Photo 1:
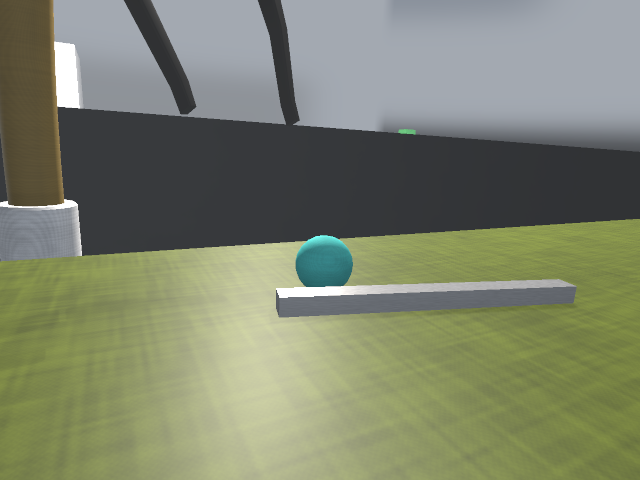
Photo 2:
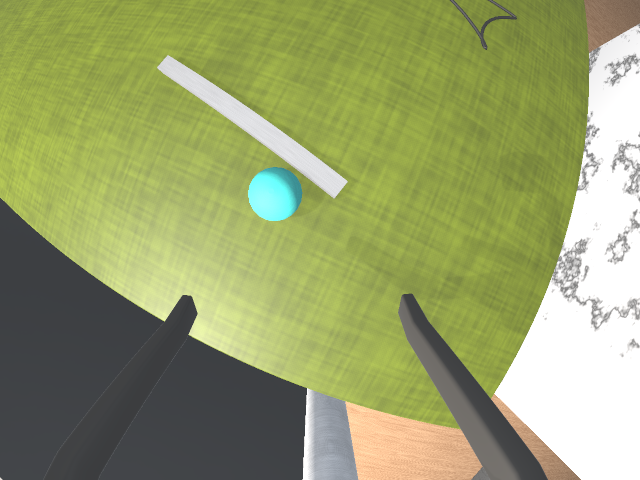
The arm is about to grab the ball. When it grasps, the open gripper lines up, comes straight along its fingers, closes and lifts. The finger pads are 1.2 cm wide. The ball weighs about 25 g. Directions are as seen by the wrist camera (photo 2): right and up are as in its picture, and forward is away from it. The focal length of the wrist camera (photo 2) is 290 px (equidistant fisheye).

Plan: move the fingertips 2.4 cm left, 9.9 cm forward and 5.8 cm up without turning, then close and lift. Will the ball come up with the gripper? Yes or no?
Yes

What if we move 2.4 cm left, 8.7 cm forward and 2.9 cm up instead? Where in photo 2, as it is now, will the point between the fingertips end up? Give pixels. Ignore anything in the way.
(272, 241)

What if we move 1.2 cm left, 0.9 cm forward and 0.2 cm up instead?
(271, 298)

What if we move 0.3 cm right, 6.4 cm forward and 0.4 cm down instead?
(308, 292)

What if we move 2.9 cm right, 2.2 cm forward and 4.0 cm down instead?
(352, 366)
